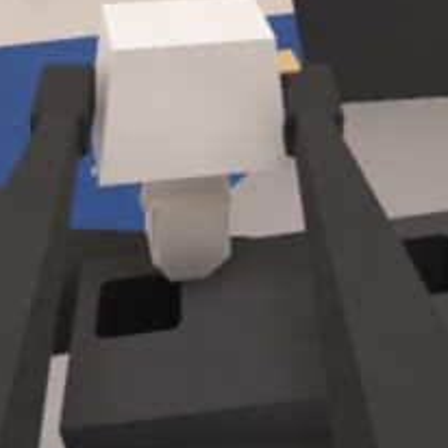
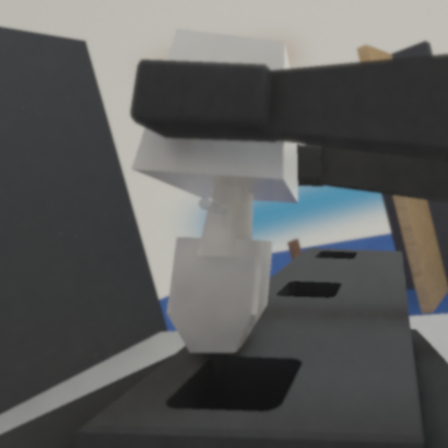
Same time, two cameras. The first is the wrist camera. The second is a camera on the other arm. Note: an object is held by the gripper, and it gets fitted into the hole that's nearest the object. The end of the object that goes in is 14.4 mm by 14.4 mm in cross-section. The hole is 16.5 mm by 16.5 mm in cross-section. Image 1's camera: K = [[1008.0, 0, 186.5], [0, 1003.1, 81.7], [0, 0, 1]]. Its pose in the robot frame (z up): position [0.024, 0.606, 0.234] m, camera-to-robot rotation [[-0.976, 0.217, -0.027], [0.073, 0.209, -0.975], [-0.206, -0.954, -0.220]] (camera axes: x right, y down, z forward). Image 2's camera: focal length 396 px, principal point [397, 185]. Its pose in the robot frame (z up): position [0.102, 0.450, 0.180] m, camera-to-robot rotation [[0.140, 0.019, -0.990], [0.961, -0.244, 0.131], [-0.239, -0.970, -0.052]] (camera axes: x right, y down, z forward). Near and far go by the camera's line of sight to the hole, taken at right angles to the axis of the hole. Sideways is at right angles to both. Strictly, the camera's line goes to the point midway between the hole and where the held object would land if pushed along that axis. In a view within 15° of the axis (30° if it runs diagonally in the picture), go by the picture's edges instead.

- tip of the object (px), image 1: [186, 266]
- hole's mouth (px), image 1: [139, 304]
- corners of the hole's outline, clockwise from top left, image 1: [100, 281], [181, 270], [181, 328], [93, 340]
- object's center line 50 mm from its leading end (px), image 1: [186, 40]
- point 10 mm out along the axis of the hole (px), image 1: [128, 263]
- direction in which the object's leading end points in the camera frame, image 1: [0.00, 0.87, 0.49]
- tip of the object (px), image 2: [217, 347]
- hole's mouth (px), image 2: [241, 380]
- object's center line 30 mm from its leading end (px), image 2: [234, 184]
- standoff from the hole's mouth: 1.1 mm
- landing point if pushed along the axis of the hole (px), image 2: [217, 352]
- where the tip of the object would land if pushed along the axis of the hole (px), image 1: [187, 270]
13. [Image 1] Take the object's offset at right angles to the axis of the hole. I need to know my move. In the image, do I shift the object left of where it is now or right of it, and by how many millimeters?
Left of it, 10.6 mm
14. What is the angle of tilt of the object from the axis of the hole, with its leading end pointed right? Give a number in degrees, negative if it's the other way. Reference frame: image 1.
-10
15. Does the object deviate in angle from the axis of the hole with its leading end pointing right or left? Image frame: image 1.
left
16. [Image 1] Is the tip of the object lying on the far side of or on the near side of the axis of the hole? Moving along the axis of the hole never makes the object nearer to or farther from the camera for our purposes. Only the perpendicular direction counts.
far side
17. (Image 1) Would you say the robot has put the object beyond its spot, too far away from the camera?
Yes
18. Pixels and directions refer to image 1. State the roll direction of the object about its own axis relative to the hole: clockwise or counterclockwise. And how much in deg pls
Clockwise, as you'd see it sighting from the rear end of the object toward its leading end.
counterclockwise, 9 degrees
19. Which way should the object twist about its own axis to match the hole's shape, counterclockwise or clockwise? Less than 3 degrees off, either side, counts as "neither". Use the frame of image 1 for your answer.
clockwise
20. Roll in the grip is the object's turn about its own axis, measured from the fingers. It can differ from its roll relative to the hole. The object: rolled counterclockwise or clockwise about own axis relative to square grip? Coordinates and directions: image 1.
counterclockwise
